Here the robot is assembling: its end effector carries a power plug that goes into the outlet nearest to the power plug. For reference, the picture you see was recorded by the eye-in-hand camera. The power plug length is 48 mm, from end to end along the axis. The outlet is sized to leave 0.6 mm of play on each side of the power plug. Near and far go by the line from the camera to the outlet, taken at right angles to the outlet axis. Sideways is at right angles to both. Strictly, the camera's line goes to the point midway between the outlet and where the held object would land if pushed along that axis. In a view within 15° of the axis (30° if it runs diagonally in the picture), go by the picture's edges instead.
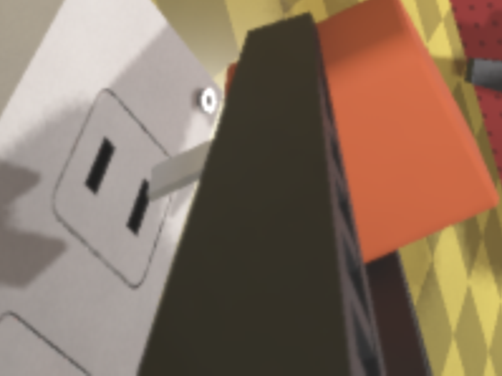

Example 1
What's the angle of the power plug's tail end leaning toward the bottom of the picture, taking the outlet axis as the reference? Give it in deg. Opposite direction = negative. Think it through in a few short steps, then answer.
Tip at x=170, y=215
30 mm back along its center line: x=338, y=138
If it were straight, that would be at x=340, y=219
The difference has a component of 82.0 px toward the top of the picture
At about 7.62 px/mm, that's 82.0 / 7.62 = 10.8 mm
Its tail end leans asin(10.8 / 30) = 21° that way, so its tip points toward the bottom of the picture
Answer: -21
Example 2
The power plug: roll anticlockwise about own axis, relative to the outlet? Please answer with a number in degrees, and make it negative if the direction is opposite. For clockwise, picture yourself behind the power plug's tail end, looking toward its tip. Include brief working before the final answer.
Across its tip, its midline runs from x=148, y=180 to x=191, y=249
Matched to the outlet, that would run from x=147, y=191 to x=191, y=238
So it's rolled about 16° clockwise
Answer: -16
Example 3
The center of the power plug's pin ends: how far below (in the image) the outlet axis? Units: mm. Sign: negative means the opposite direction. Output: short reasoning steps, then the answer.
Tip at x=170, y=215, outlet at x=120, y=186
Gap along the axis ≈ 11.4 mm
Pushed straight in, it lands at x=115, y=214
Its miss has a component of 28.2 px toward the bottom of the picture
Scale that way ≈ 6.8 px/mm
Offset = 28.2 / 6.8 = 4.1 mm
Answer: 4.1
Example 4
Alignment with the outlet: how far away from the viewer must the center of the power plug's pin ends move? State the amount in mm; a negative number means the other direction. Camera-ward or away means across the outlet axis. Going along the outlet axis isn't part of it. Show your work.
Tip at x=170, y=215, outlet at x=120, y=186
Gap along the axis ≈ 11.4 mm
Pushed straight in, it lands at x=115, y=214
Its miss has a component of 3.2 px toward the viewer
Scale that way ≈ 3.89 px/mm
Offset = 3.2 / 3.89 = 0.8 mm
Answer: 0.8
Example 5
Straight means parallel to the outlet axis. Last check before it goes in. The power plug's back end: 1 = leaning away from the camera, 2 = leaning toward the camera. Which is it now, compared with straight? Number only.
1
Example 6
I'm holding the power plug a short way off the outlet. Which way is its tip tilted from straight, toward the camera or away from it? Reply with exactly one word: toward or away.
toward
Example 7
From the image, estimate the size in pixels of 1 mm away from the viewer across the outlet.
3.8
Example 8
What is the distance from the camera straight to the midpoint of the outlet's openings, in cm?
14.8 cm
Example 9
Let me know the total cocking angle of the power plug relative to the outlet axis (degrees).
24 deg
